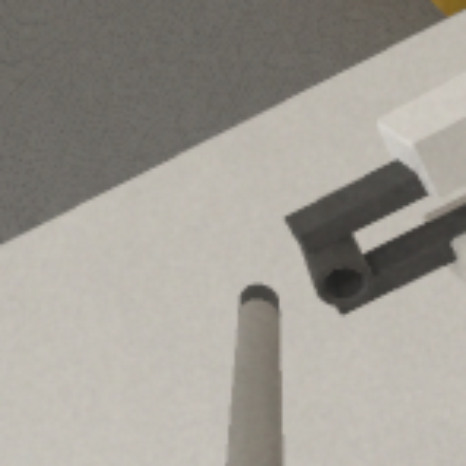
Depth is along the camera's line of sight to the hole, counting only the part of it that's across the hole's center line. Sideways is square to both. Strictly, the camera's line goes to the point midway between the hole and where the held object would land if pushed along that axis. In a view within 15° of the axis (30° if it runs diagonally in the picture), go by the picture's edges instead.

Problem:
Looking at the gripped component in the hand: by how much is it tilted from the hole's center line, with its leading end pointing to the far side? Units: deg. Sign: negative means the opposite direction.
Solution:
16.2
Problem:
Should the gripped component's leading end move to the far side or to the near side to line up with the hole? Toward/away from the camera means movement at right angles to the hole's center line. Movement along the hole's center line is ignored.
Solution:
far side
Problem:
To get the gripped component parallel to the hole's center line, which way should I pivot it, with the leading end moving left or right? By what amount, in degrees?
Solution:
4.6° left
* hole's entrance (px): [344, 285]
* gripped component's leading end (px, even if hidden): [259, 299]
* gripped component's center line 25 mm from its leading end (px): [258, 345]
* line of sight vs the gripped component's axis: 22.6°
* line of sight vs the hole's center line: 38.0°
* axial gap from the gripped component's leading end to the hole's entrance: 28.5 mm
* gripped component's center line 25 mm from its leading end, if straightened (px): [277, 371]
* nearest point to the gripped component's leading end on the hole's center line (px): [372, 356]
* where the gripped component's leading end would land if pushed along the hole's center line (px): [242, 234]
